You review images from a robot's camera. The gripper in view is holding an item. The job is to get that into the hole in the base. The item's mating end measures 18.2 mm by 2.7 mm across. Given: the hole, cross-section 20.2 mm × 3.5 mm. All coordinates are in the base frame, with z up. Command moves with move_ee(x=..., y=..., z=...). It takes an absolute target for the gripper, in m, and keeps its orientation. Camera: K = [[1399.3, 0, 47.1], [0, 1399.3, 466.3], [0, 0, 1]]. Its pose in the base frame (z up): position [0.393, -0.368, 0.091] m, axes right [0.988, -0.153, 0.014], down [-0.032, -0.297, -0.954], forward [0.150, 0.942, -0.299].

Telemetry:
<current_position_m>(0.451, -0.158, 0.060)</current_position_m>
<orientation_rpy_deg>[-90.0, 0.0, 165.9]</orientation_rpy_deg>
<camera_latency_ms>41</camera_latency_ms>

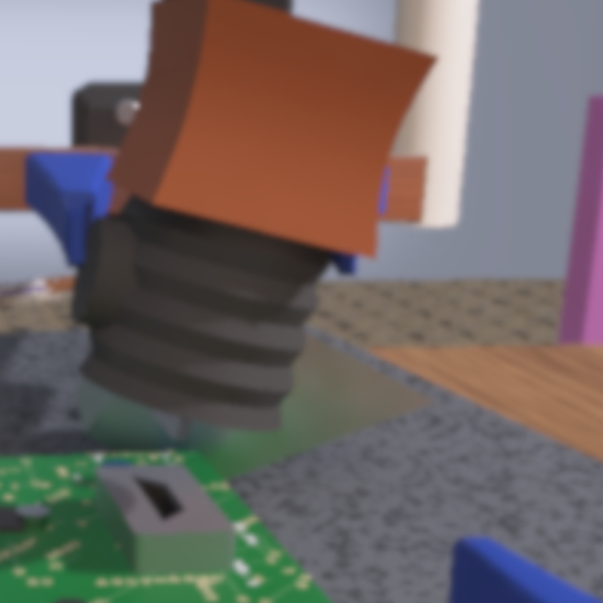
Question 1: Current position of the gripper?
(0.451, -0.158, 0.060)
